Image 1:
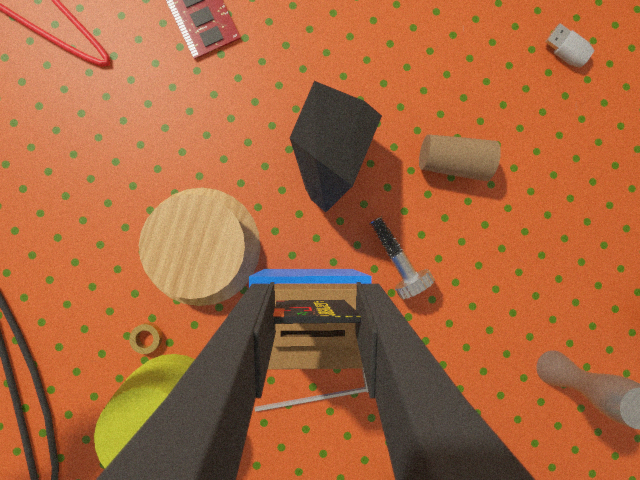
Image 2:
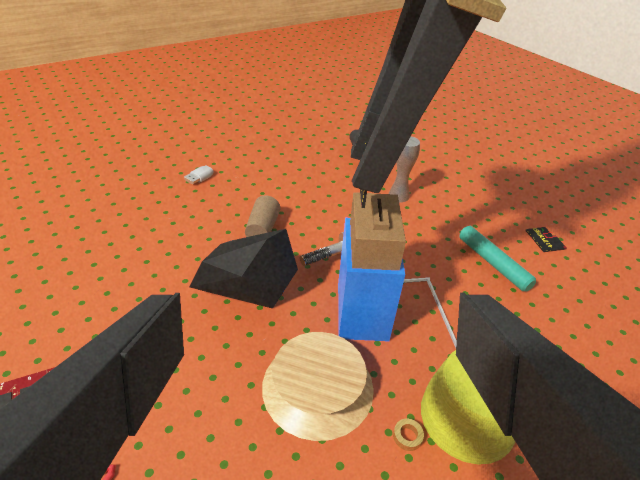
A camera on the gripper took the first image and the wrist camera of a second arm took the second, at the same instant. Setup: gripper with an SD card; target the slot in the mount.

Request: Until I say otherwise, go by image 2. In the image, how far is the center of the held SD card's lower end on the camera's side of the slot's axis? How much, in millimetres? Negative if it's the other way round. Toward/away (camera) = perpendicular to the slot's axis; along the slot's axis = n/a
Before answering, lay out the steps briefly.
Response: Image 2: leading end at (362, 197), slot at (380, 209)
Image 1: leading end at (310, 302), slot at (312, 333)
Let g be the gap along the axis, d the offset away from image 2's camera, and s the offset to the right in image 2
s ≈ -12.6 mm
In image 2 it looks 5.8 mm out along the axis: 0.8 g + 0.6 d + 0.02 s = 5.8
In image 1 it looks 0.4 mm across the axis (right is positive): 0.97 d - 0.26 s = 0.4
Solving: g = 9.8 mm, d = -3.0 mm
Answer: 3.0
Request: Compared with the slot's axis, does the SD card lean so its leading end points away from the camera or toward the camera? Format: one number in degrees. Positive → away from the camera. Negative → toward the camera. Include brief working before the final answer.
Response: If it were straight, the SD card would be seen about 55° from end-on
It's seen about 57° from end-on
Its back end leans 57 - 55 = 2° away from the camera, so its leading end points toward the camera
Answer: -2
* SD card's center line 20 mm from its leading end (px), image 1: (314, 312)
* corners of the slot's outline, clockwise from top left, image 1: (280, 330), (344, 330), (344, 336), (280, 337)
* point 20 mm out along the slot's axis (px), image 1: (314, 346)
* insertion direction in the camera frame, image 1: [-0.03, 0.03, 1.00]
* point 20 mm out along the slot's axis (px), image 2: (384, 184)
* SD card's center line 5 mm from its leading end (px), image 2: (363, 190)
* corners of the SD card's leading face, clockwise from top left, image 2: (359, 187), (362, 187), (364, 208), (361, 208)
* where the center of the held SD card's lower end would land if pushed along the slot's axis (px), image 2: (360, 209)
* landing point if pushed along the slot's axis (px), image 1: (310, 299)
